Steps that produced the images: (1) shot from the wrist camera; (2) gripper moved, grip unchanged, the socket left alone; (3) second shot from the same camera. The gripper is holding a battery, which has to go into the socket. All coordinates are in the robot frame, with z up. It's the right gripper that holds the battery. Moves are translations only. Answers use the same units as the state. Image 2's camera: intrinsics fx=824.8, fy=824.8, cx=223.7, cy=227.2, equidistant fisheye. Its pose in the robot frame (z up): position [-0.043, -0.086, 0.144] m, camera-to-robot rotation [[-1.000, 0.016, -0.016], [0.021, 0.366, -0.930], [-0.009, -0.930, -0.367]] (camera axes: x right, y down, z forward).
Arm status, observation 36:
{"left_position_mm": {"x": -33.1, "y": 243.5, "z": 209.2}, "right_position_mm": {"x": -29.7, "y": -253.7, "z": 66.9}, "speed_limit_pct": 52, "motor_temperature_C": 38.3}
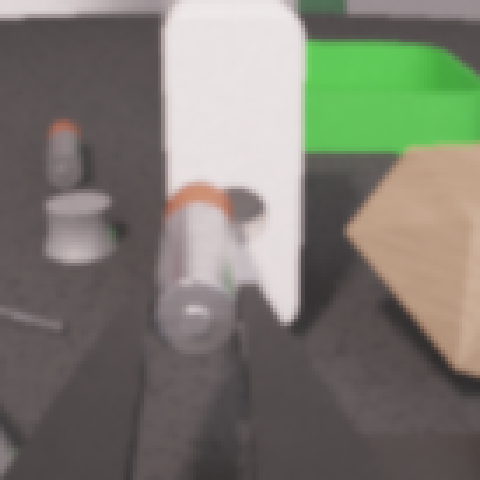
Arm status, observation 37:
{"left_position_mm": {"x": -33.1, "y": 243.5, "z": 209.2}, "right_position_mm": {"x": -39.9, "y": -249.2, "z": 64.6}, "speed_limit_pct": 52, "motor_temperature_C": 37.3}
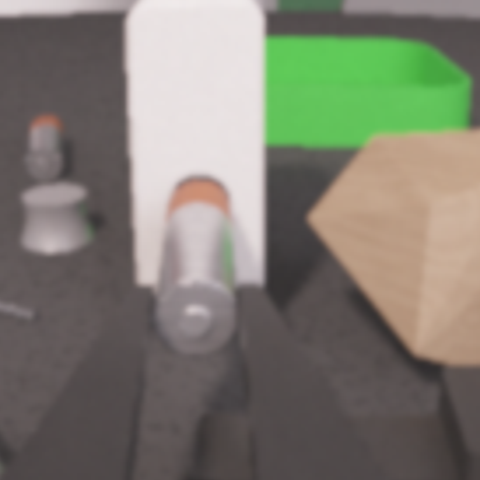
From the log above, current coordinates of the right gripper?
{"x": -39.9, "y": -249.2, "z": 64.6}

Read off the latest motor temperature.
37.3 C

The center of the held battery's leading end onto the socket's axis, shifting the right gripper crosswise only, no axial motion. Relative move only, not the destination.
{"x": -0.2, "y": 0.0, "z": 0.1}

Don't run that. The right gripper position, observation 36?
{"x": -29.7, "y": -253.7, "z": 66.9}

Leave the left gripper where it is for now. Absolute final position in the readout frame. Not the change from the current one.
{"x": -33.1, "y": 243.5, "z": 209.2}
